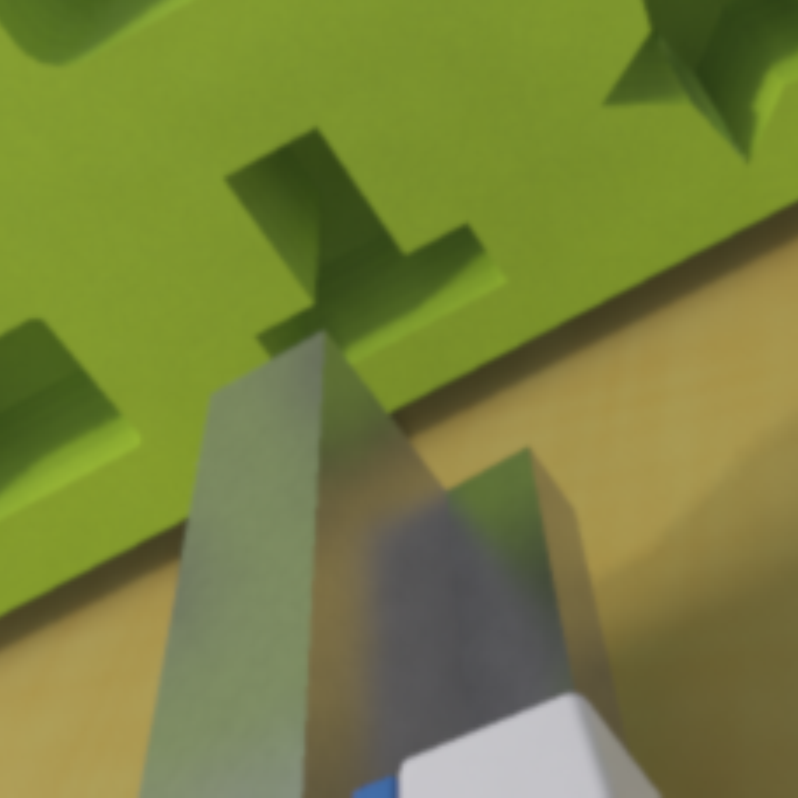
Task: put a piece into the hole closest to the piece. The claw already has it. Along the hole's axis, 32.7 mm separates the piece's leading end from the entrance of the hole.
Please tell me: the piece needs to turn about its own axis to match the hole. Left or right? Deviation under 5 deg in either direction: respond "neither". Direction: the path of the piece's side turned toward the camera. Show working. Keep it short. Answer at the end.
Across its leading end, its midline runs from [222, 551] to [496, 400]
Matched to the hole, that would run from [220, 549] to [497, 402]
So it's rolled about 1° left
Final answer: neither
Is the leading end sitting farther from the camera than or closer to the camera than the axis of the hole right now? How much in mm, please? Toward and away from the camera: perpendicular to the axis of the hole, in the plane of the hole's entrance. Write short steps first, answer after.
Leading end at [357, 476], hole at [337, 248]
Gap along the axis ≈ 32.7 mm
Pushed straight in, it lands at [361, 236]
Its miss has a component of 11.9 px closer to the camera
Scale that way ≈ 8.95 px/mm
Offset = 11.9 / 8.95 = 1.3 mm
Final answer: closer, 1.3 mm
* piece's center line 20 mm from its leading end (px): [356, 720]
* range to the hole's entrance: 12.6 cm
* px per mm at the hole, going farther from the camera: 8.9
